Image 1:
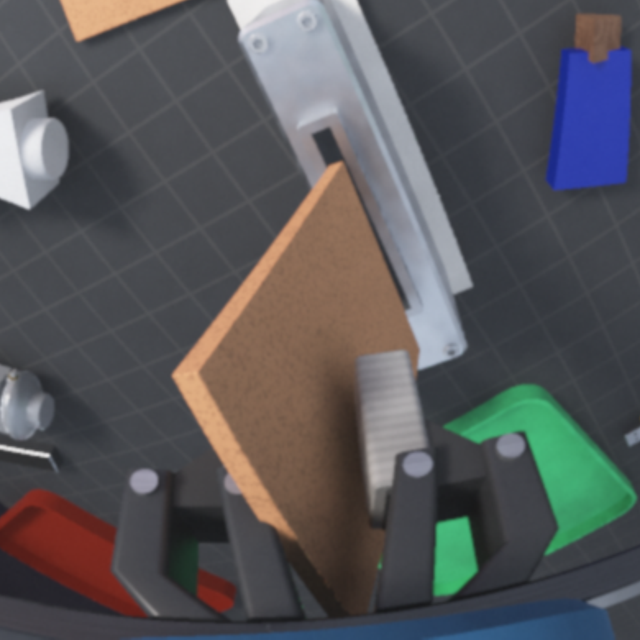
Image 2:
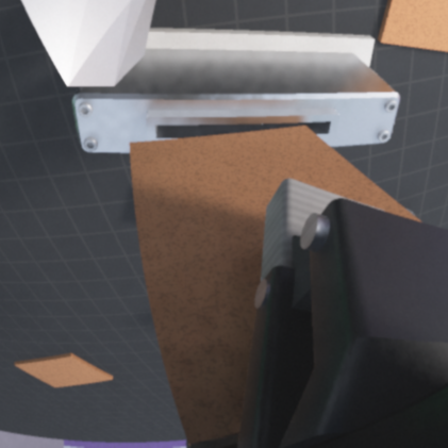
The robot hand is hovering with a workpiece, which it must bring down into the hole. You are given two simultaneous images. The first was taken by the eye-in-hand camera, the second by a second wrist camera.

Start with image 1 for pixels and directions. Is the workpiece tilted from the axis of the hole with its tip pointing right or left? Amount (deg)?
Right, 10°
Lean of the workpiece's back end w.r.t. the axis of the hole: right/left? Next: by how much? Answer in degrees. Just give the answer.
Left, 10°
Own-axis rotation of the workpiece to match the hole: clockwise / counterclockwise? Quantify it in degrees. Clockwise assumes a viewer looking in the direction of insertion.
0°
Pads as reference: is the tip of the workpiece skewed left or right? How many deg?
Right, 16°
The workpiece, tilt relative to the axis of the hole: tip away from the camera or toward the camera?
Away
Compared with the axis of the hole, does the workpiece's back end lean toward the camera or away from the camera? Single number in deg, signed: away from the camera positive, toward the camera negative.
-6
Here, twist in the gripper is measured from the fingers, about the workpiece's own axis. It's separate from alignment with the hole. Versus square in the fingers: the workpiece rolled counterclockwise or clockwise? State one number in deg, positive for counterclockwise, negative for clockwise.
18
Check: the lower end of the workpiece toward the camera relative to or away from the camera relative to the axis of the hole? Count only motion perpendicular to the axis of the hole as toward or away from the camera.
Away
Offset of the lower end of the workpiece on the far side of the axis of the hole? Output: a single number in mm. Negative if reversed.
9
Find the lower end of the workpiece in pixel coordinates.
(377, 263)
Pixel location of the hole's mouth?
(365, 228)
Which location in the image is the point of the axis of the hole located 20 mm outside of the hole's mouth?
(368, 264)
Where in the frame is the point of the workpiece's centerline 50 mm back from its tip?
(344, 364)
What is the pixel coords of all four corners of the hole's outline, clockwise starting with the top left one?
(310, 134), (329, 126), (411, 308), (394, 314)
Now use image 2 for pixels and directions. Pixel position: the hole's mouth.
(245, 130)
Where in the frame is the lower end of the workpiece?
(222, 139)
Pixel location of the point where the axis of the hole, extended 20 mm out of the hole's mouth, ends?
(254, 163)
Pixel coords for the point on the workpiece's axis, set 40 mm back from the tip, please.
(260, 202)
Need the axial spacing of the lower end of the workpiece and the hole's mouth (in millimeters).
6 mm
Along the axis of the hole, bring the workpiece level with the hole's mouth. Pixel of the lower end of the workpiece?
(220, 131)
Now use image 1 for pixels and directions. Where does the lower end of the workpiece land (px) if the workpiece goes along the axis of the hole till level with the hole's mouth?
(376, 253)
